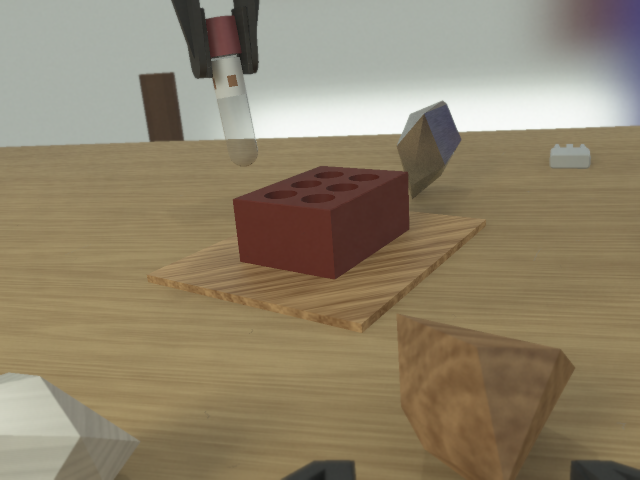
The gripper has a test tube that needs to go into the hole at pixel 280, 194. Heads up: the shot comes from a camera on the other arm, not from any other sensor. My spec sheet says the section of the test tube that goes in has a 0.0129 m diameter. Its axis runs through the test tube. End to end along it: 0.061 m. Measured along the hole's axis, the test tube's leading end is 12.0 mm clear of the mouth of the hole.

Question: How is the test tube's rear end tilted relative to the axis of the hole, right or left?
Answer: Left
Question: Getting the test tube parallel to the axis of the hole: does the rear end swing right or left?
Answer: Right
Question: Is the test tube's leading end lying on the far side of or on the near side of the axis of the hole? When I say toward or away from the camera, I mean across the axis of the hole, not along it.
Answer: Far side
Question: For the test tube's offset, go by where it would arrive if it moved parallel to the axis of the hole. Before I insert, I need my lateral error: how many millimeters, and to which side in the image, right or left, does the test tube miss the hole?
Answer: 13.7 mm, left
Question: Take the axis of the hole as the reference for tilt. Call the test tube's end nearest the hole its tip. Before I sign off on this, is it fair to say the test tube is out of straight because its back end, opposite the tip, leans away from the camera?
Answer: Yes
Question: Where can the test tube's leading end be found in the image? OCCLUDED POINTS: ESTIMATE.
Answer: (246, 166)
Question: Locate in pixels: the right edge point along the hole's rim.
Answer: (297, 192)
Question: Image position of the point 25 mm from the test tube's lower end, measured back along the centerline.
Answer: (234, 108)
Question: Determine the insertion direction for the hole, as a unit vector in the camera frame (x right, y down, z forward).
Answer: [0.07, 0.94, 0.32]
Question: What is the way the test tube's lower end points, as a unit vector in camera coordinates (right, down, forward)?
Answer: [0.17, 0.95, 0.27]
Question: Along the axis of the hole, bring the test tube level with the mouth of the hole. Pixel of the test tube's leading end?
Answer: (249, 192)
